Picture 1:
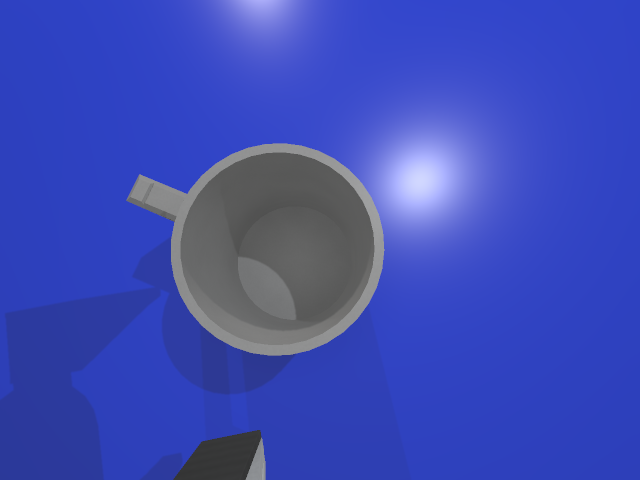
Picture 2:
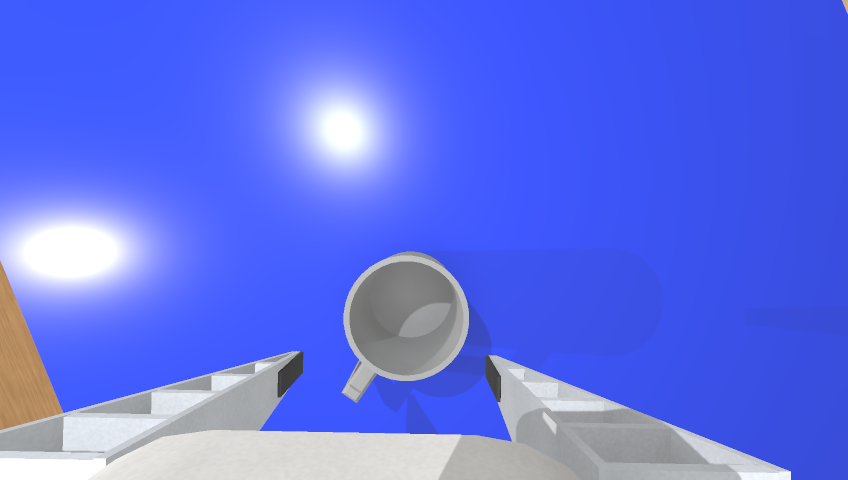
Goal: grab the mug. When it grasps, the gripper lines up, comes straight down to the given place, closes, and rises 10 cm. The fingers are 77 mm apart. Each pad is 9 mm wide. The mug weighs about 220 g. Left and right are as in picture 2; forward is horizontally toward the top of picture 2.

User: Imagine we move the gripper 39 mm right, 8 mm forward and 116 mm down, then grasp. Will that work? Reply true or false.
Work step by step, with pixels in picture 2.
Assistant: Open fingertips: [405, 300] and [510, 302]
Their height above the table: 47 mm
Way in: clear.
The fingers overlap it by 47 mm from their tips.
Width at the pads: 4 mm
Once gripped, the pads press on it head-on.
Weight: about 220 g
Center of mass: [404, 310], 40 mm horizontally from the middle of where it's gripped
The pads can hold that.
Answer: true
